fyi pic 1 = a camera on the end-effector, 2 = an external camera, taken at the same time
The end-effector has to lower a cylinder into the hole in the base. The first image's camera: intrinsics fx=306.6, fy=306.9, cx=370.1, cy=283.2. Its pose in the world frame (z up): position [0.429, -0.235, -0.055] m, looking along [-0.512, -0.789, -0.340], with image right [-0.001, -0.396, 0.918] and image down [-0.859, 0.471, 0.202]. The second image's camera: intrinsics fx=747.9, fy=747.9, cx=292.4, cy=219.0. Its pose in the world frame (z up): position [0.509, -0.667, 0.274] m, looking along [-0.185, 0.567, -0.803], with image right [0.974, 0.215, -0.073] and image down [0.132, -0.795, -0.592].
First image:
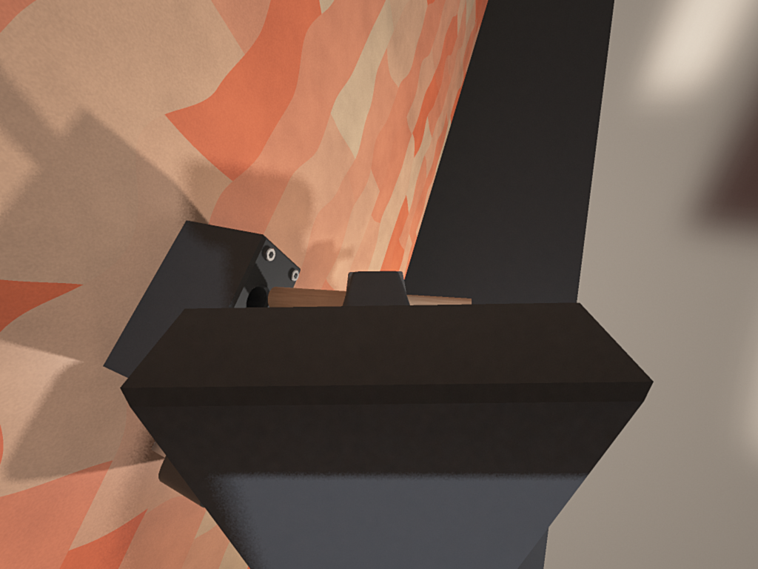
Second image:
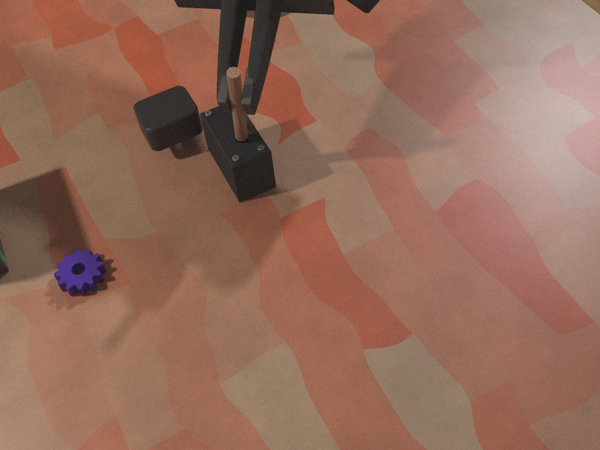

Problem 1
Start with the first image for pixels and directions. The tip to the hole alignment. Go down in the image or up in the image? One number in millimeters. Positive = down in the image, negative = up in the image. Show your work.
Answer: Tip at (274, 298), hole at (258, 301)
Gap along the axis ≈ 4.7 mm
Pushed straight in, it lands at (265, 295)
Its miss has a component of 6.8 px up in the image
Scale that way ≈ 2.54 px/mm
Offset = 6.8 / 2.54 = 2.7 mm
=> 2.7
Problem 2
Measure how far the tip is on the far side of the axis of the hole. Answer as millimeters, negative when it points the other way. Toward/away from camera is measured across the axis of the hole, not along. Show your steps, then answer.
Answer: The first image: tip at (274, 298), hole at (258, 301)
The second image: tip at (241, 135), hole at (243, 136)
Let g be the gap along the axis, d the offset away from the first image's camera, and s the offset downward in the first image
s ≈ -2.7 mm
In the first image it looks 5.4 mm out along the axis: 0.78 g + 0.62 d + 0.01 s = 5.4
In the second image it looks -1.3 mm across the axis (right is positive): -0.9 d - 0.44 s = -1.3
Solving: g = 4.8 mm, d = 2.8 mm
=> 2.8
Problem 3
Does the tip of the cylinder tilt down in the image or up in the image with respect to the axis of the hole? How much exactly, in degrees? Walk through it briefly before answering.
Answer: Tip at (274, 298)
20 mm back along its center line: (320, 301)
If it were straight, that would be at (317, 309)
The difference has a component of 8.8 px up in the image
At about 2.66 px/mm, that's 8.8 / 2.66 = 3.3 mm
Its rear end leans asin(3.3 / 20) = 9° that way, so its tip points down in the image
=> 9° down
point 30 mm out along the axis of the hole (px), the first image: (324, 319)
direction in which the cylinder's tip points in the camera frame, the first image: [-0.96, -0.05, 0.27]
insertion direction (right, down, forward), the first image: [-0.92, -0.20, 0.34]
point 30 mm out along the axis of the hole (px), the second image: (238, 107)
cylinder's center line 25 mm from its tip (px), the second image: (239, 116)
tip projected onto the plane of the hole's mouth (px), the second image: (242, 140)
